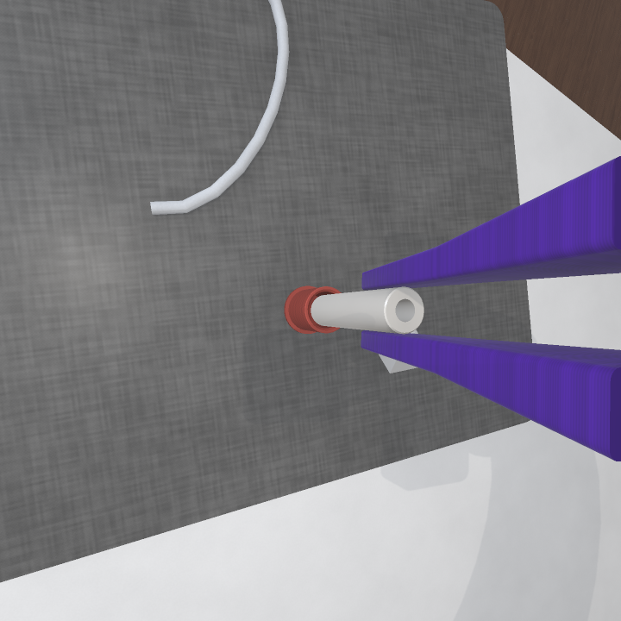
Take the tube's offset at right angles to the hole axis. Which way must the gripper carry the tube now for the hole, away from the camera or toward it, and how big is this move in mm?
Away from the camera, 1.0 mm.
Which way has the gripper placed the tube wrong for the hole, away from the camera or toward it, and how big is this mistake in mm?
Toward the camera, 1.0 mm.
